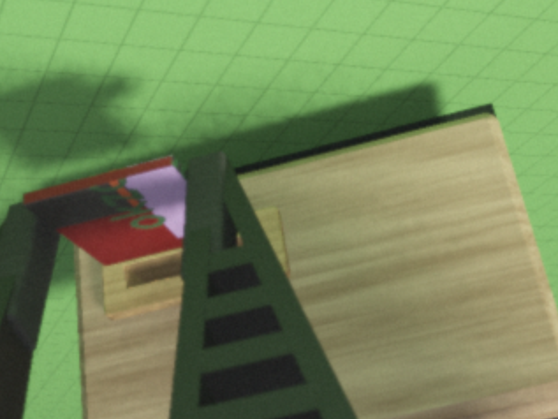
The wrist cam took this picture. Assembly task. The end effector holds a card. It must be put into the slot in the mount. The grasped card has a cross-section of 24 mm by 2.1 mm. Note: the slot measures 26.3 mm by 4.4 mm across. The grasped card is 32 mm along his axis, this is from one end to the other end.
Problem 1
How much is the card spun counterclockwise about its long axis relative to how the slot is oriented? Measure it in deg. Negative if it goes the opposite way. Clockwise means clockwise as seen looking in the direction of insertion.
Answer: 0
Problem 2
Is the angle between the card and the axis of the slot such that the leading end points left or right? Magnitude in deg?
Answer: 0°
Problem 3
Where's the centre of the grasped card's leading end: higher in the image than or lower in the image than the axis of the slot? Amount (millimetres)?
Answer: 0 mm
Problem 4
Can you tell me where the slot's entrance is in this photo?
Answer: (190, 260)
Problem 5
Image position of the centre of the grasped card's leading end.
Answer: (168, 245)
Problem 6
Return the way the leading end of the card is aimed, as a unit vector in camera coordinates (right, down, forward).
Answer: [0.22, 0.47, 0.85]
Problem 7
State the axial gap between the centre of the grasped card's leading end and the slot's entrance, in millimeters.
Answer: 10
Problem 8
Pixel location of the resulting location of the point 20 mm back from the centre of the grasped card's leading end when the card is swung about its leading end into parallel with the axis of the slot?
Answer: (126, 207)
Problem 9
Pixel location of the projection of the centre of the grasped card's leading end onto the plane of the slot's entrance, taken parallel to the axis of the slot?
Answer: (185, 261)
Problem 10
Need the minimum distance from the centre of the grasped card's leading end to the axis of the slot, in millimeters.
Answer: 1
